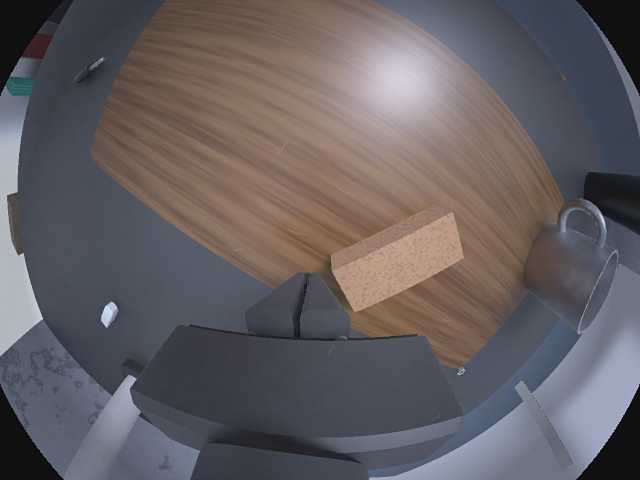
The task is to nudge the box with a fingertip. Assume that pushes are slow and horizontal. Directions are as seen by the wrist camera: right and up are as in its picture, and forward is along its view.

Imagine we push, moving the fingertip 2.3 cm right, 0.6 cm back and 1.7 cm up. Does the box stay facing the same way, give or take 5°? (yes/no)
no
